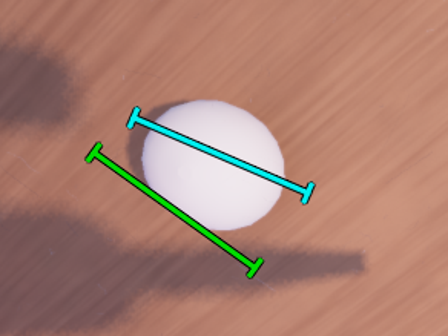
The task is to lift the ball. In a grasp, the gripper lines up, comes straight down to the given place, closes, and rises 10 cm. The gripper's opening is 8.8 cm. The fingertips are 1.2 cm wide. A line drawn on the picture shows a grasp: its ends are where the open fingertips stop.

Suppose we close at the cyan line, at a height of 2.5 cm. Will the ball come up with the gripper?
Yes
